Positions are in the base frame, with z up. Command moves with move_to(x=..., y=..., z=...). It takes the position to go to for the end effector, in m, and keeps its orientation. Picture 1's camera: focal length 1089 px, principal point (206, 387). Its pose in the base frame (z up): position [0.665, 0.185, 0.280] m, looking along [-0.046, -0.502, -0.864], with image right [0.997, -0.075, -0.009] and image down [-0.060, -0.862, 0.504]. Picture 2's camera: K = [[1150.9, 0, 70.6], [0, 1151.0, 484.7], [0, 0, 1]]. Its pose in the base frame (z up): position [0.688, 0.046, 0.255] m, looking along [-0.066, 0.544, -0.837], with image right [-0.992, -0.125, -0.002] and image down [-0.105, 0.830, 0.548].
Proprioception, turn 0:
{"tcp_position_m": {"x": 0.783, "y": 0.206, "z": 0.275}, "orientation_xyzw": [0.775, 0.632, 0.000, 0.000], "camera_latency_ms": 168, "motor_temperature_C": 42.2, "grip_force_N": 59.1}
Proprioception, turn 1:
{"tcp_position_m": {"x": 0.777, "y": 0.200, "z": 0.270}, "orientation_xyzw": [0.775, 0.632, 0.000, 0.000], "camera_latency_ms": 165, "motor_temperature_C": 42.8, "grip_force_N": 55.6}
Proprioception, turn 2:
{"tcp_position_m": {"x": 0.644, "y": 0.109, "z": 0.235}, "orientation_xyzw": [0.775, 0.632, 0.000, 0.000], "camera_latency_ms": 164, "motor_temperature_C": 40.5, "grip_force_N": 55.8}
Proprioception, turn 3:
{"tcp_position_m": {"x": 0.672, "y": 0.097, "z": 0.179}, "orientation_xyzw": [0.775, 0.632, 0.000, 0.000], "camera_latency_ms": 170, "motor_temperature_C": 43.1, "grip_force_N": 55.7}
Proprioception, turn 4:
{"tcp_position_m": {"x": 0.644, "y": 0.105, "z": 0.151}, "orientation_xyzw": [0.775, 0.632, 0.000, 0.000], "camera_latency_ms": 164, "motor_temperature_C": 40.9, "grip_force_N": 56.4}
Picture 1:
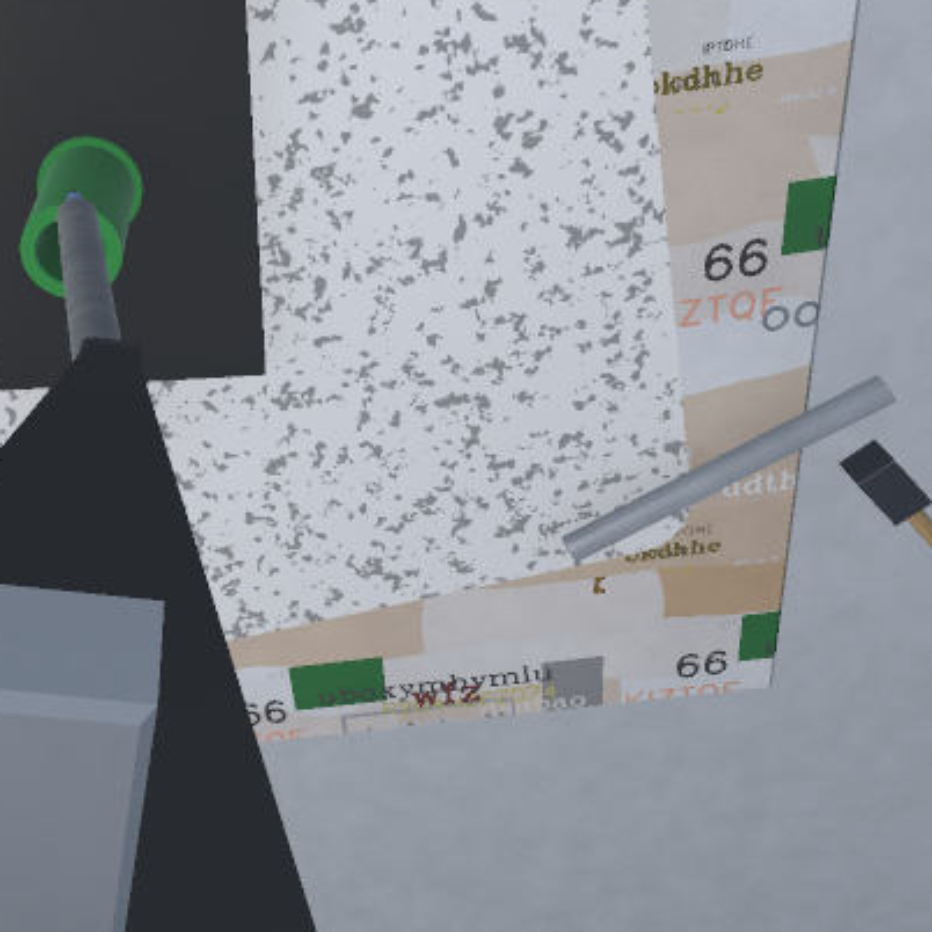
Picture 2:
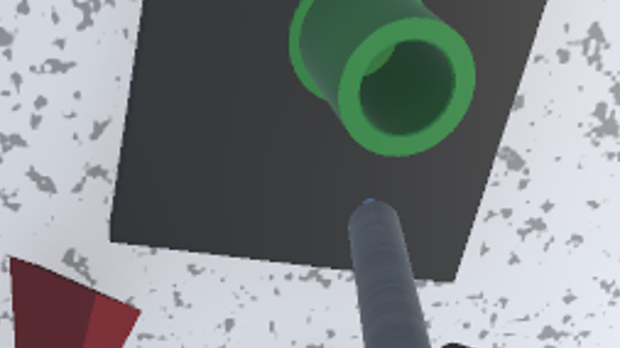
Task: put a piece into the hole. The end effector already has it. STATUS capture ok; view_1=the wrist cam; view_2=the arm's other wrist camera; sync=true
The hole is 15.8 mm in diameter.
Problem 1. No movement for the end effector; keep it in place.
move_to(x=0.644, y=0.105, z=0.151)
